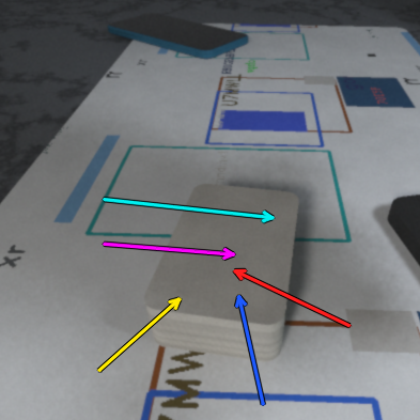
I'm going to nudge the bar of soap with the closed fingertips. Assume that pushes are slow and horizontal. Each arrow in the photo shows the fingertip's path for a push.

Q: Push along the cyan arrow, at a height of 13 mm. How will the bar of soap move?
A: It slides, and turns clockwise by about 50° (seen from above).
